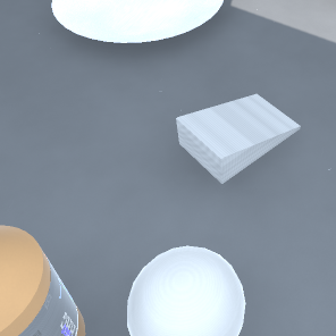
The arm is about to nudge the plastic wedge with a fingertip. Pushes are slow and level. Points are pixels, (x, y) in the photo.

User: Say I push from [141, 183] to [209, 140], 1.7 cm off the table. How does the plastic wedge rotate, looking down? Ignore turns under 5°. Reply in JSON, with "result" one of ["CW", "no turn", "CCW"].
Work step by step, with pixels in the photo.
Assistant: In the photo, it goes mostly right.
The center of mass is at [230, 134]. Projected to the push's height, it's at [230, 127].
The push's line passes through the center of mass.
Pushing right, through the center of mass, slides it with almost no turn.
Answer: {"result": "no turn"}
